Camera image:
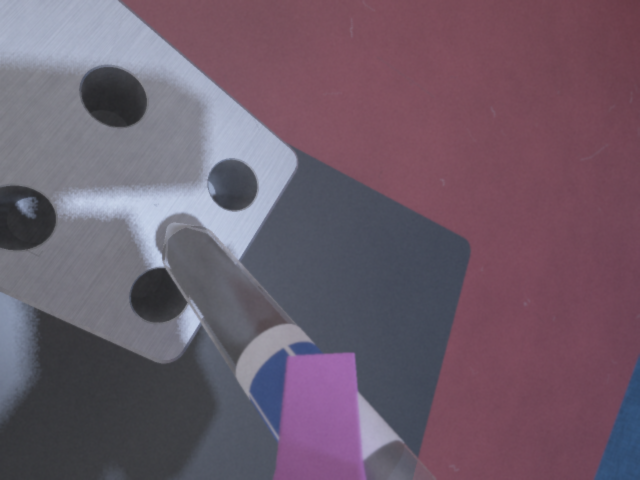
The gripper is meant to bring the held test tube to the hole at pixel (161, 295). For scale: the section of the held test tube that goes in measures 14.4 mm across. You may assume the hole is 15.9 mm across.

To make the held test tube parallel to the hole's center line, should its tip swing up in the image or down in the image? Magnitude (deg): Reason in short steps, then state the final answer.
Tip at (173, 228)
50 mm back along its center line: (264, 347)
If it were straight, that would be at (234, 230)
The difference has a component of 124.6 px down in the image
At about 5.66 px/mm, that's 124.6 / 5.66 = 22.0 mm
Its back end leans asin(22.0 / 50) = 26° that way, so its tip points up in the image
Answer: down, 26 degrees
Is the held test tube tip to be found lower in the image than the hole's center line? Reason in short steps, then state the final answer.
Tip at (173, 228), hole at (161, 295)
Gap along the axis ≈ 8.6 mm
Pushed straight in, it lands at (167, 228)
Its miss has a component of 66.9 px up in the image
Scale that way ≈ 3.45 px/mm
Offset = 66.9 / 3.45 = 19.4 mm
Answer: no
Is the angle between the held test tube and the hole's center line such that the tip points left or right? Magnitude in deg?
left, 9 degrees
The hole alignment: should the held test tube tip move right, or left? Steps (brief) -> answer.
Tip at (173, 228), hole at (161, 295)
Gap along the axis ≈ 8.6 mm
Pushed straight in, it lands at (167, 228)
Its miss has a component of 7.2 px right
Scale that way ≈ 3.67 px/mm
Offset = 7.2 / 3.67 = 2.0 mm
Answer: left
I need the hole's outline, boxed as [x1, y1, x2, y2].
[131, 268, 189, 322]
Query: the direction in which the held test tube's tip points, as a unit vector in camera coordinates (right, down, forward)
[-0.59, -0.46, 0.66]
